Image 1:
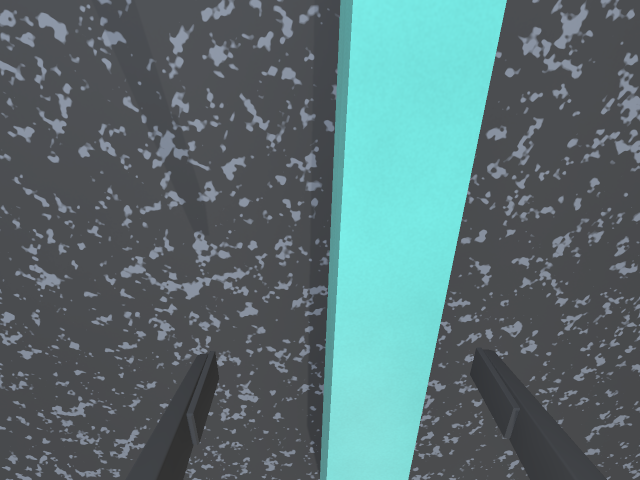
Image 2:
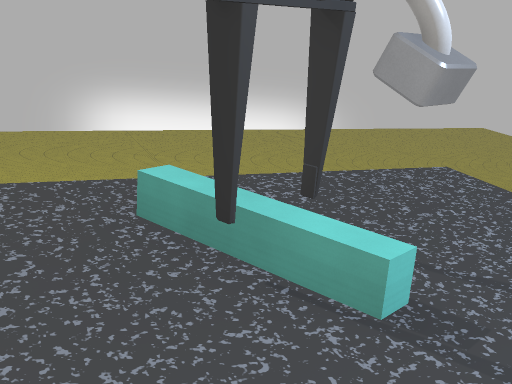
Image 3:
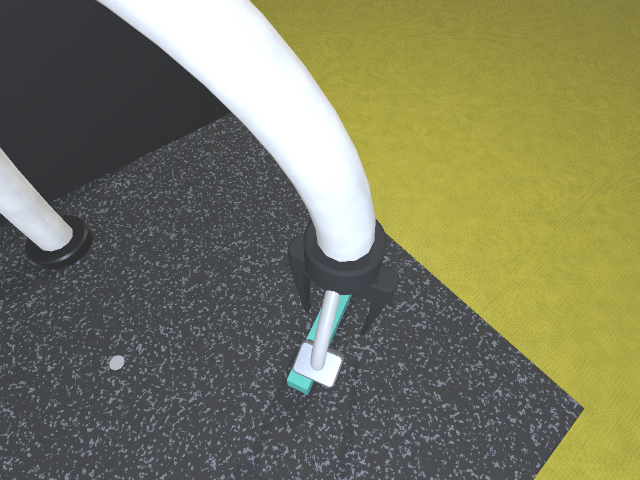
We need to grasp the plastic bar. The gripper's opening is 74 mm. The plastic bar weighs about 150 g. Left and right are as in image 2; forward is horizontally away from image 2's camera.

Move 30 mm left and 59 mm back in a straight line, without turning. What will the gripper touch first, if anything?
The plastic bar
